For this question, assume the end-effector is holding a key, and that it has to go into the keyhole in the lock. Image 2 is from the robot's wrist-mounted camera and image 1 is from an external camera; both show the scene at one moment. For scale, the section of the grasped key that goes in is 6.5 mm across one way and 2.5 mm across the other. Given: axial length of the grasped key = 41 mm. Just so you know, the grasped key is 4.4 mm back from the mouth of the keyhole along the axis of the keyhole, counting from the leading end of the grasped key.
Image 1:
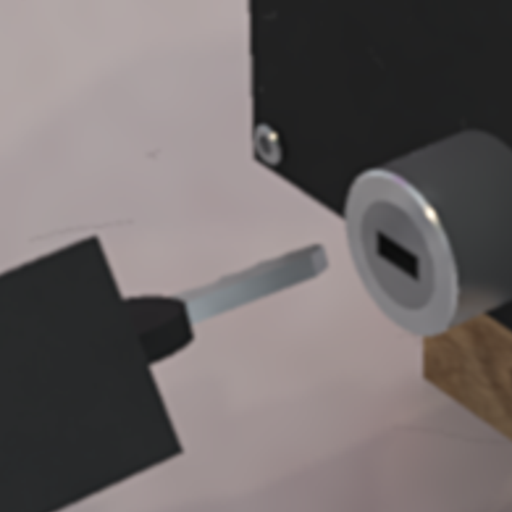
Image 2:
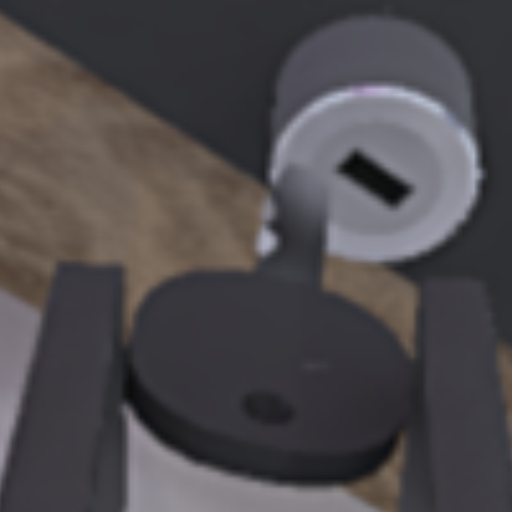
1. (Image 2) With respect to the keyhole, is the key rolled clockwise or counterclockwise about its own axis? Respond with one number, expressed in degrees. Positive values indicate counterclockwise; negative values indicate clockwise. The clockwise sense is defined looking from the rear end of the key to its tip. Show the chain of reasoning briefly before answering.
Across its tip, its midline runs from (284, 173) to (305, 179)
Matched to the keyhole, that would run from (286, 170) to (303, 182)
So it's rolled about 25° counterclockwise
So: 25
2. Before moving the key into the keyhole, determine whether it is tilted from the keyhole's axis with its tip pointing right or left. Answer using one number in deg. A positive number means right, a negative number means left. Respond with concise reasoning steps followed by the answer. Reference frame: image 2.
Tip at (295, 176)
30 mm back along its center line: (269, 373)
If it were straight, that would be at (289, 386)
The difference has a component of 19.5 px left
At about 12.91 px/mm, that's 19.5 / 12.91 = 1.5 mm
Its rear end leans asin(1.5 / 30) = 3° that way, so its tip points right
So: 3
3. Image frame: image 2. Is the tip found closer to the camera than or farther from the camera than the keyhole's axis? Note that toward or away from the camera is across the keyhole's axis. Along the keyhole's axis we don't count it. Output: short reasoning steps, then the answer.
Image 2: tip at (295, 176), keyhole at (375, 179)
Image 1: tip at (321, 255), keyhole at (397, 255)
Let g be the gap along the axis, d the offset away from image 2's camera, and s the offset to the right in image 2
s ≈ -7.2 mm
In image 2 it looks -0.4 mm out along the axis: 0.54 g + 0.84 d + 0.03 s = -0.4
In image 1 it looks 7.5 mm out along the axis: 0.85 g + 0.02 d - 0.53 s = 7.5
Solving: g = 4.4 mm, d = -3.1 mm
So: Closer
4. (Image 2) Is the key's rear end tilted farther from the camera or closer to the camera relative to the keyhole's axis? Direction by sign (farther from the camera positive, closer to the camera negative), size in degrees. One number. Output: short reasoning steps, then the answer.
If it were straight, the key would be seen about 33° from end-on
It's seen about 31° from end-on
Its rear end leans 33 - 31 = 2° closer to the camera, so its tip points farther from the camera
So: -2
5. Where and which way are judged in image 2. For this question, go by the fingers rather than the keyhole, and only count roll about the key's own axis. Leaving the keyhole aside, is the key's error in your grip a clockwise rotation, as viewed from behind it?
Yes
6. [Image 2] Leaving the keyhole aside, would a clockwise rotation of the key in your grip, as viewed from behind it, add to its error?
Yes
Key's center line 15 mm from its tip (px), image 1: (205, 300)
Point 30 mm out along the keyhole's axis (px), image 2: (380, 382)
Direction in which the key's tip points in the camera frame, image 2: [0.00, -0.60, 0.80]
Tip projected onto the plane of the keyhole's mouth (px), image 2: (295, 150)
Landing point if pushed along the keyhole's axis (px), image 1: (353, 241)
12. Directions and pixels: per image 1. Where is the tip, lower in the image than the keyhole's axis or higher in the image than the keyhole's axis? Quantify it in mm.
3.3 mm higher
